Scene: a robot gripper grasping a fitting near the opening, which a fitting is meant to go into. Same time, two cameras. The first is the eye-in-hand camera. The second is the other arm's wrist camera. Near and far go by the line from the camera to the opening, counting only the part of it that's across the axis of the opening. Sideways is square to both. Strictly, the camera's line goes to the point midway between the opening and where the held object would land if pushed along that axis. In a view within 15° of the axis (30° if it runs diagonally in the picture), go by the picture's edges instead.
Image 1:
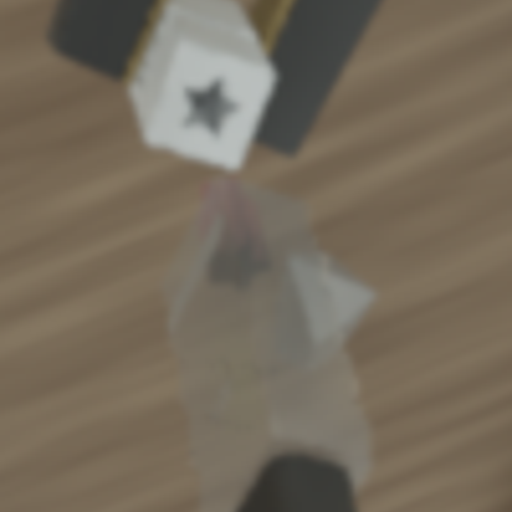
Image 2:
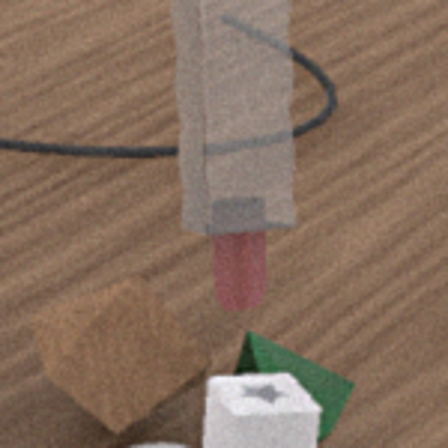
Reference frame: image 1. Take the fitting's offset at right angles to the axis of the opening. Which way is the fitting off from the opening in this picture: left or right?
left
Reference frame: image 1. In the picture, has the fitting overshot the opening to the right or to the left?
It has overshot to the left.
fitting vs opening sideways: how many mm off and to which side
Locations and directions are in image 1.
1.8 mm, left
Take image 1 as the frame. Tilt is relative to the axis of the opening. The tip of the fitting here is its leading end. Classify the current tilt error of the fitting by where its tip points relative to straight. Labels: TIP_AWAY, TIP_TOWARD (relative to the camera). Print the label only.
TIP_TOWARD
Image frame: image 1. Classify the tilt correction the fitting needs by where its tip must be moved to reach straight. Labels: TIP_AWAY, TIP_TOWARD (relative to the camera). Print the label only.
TIP_AWAY
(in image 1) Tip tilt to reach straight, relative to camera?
11° away from the camera.
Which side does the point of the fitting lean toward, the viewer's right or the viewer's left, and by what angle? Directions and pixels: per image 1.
The viewer's right, 5°
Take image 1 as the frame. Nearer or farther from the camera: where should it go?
nearer
